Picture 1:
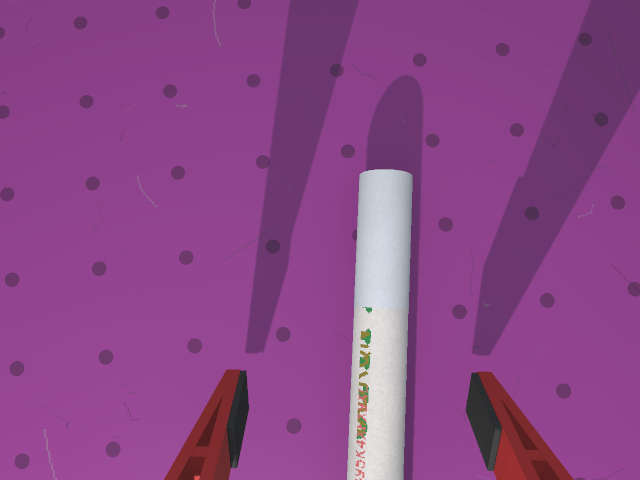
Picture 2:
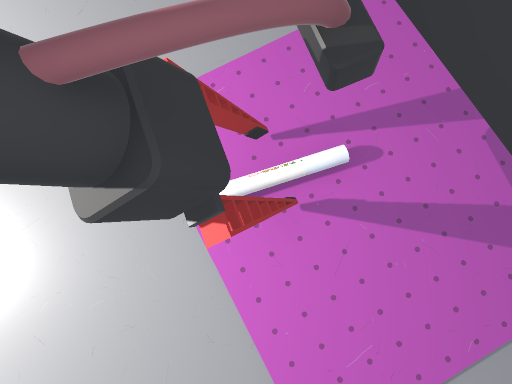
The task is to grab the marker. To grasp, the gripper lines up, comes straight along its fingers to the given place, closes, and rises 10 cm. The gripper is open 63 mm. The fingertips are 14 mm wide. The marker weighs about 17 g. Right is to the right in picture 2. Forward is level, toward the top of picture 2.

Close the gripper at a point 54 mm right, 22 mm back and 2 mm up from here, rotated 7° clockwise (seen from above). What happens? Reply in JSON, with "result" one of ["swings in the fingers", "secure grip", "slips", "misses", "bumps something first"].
{"result": "bumps something first"}
